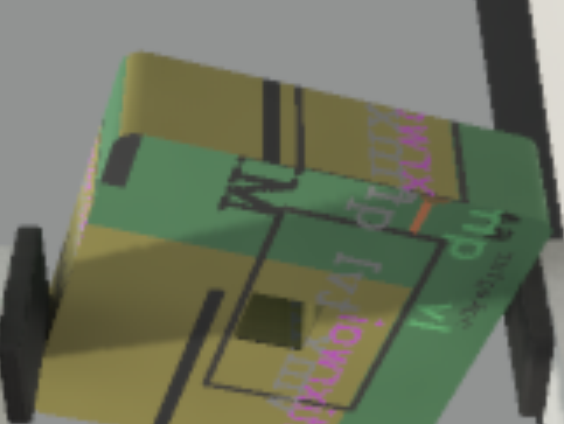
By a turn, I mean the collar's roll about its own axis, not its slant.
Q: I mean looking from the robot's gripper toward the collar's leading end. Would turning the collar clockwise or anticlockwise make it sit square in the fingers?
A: Anticlockwise

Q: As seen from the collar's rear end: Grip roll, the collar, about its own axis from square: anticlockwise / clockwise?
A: Clockwise
